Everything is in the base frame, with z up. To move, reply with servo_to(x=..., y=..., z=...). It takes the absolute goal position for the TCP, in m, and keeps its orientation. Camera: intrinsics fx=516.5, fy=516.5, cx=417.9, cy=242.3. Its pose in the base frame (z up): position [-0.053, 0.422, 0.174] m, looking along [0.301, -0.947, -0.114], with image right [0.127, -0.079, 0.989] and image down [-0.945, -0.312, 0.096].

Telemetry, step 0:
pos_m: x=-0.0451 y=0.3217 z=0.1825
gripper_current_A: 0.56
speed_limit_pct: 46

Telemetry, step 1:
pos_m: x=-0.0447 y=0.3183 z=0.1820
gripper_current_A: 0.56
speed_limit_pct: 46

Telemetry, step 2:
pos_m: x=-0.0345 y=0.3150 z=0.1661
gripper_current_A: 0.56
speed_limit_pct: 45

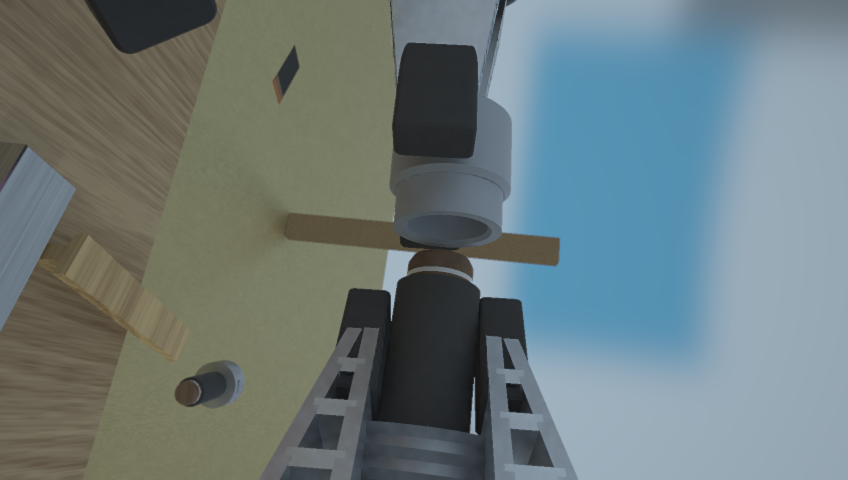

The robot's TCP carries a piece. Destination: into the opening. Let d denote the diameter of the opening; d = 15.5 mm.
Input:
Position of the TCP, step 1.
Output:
x=-0.0447 y=0.3183 z=0.1820
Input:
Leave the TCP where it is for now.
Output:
servo_to(x=-0.0345, y=0.3150, z=0.1661)
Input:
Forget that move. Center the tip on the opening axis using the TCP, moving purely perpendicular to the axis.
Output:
servo_to(x=-0.0344, y=0.3260, z=0.1674)
